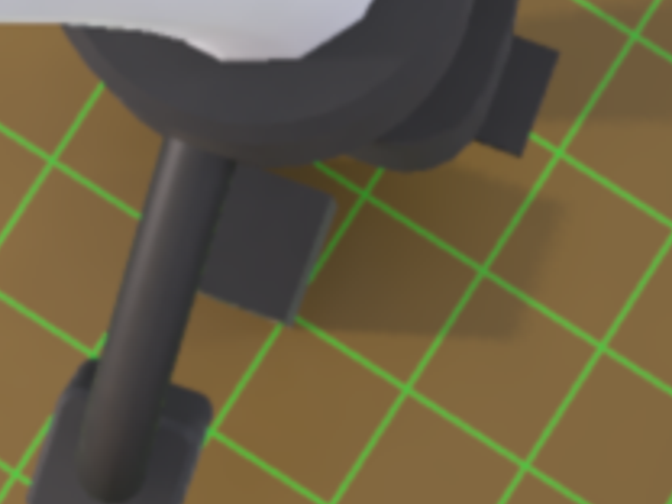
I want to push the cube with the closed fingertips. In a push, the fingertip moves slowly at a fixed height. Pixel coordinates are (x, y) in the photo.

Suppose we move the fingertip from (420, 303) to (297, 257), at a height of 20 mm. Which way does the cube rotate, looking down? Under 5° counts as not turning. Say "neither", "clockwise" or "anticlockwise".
neither
